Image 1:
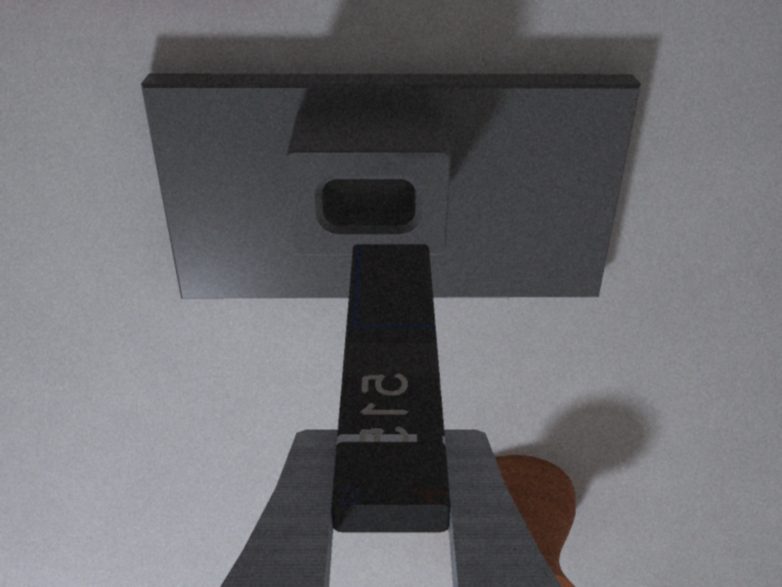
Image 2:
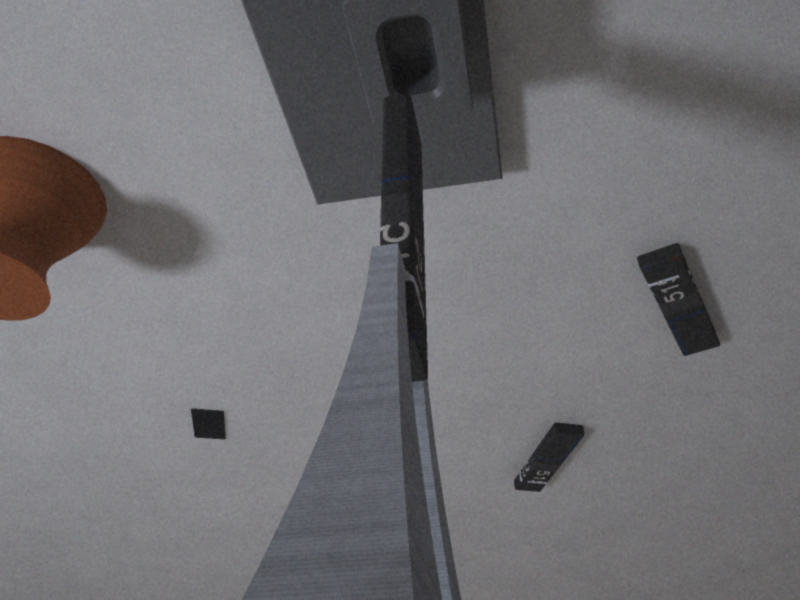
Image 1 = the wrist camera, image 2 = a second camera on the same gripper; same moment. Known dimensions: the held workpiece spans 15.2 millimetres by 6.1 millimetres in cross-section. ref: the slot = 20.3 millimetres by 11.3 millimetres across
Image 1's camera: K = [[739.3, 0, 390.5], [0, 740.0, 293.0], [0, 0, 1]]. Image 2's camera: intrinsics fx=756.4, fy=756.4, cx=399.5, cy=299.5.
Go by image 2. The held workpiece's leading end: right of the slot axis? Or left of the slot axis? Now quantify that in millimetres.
2.2 mm left

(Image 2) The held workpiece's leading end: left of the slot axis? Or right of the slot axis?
left

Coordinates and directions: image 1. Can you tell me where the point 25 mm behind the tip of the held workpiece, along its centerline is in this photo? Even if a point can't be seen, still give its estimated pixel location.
[391, 332]

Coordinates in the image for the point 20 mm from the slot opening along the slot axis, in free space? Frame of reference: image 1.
[367, 253]

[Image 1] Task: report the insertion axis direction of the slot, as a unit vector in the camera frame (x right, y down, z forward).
[-0.01, -0.56, 0.83]

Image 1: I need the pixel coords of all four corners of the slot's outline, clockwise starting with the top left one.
[320, 181], [416, 181], [415, 228], [323, 228]

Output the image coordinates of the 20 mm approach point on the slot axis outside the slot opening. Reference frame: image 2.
[412, 115]

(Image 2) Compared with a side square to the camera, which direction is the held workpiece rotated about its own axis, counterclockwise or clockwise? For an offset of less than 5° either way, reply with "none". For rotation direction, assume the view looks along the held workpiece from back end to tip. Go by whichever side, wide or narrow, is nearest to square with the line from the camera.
counterclockwise

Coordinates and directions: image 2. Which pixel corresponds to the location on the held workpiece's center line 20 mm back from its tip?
[403, 182]

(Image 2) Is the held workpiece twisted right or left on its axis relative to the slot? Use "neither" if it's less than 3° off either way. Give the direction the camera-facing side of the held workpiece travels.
neither

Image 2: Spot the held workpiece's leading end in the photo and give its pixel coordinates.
[402, 122]

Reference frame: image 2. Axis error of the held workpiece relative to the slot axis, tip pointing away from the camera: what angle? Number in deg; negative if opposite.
1

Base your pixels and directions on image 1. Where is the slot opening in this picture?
[369, 205]

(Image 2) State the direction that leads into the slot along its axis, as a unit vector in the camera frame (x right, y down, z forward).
[0.00, -0.78, 0.63]

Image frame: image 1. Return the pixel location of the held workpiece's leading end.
[391, 256]

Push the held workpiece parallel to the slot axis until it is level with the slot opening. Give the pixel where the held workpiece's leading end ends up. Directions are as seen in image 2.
[402, 79]

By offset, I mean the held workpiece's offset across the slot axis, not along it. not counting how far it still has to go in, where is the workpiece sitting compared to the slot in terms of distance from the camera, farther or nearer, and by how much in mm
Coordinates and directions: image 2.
farther, 4.9 mm

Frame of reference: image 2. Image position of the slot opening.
[411, 61]

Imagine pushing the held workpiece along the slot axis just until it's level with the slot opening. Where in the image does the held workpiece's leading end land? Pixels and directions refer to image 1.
[389, 217]
